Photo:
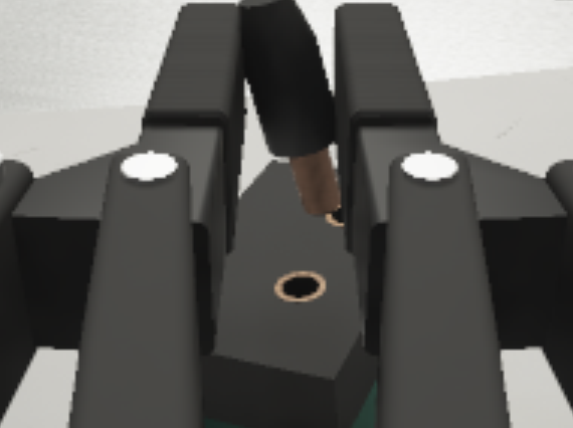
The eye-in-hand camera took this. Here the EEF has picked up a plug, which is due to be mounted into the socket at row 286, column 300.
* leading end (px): [324, 208]
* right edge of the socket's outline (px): [319, 285]
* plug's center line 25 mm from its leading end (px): [276, 41]
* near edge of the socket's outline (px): [301, 298]
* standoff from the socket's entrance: 21.1 mm
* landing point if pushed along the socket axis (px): [334, 328]
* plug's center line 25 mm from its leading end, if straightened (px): [309, 37]

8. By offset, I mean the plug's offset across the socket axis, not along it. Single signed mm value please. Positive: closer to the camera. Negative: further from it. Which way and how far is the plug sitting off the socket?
11.4

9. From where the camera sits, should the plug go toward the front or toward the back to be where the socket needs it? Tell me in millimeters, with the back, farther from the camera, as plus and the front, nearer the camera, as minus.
+11.4 mm

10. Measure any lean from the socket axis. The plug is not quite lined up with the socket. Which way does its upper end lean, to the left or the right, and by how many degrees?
To the left, 9°

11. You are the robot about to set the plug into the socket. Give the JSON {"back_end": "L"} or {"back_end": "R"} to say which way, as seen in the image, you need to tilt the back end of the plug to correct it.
{"back_end": "R"}
